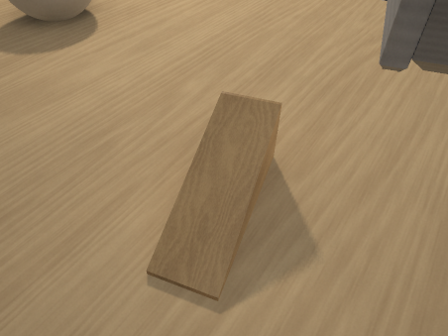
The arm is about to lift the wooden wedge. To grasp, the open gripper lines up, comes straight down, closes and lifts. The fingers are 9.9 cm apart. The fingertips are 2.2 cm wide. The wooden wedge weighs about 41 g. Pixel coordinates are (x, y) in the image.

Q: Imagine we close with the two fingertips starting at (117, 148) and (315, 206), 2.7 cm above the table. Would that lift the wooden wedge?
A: No.
